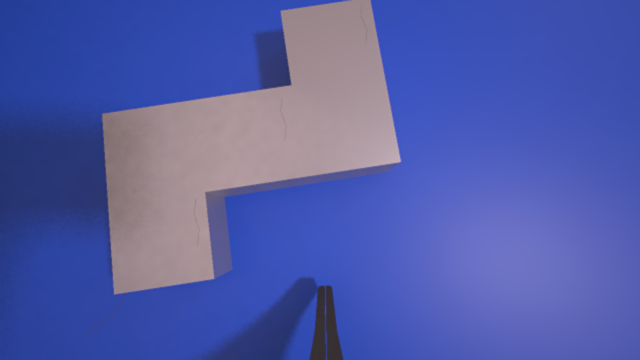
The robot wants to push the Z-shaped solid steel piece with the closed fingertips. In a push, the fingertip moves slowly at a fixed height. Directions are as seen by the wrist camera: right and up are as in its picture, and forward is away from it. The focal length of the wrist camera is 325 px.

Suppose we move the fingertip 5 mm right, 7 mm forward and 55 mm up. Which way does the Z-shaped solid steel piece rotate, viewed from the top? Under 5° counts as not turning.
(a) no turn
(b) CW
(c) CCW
c
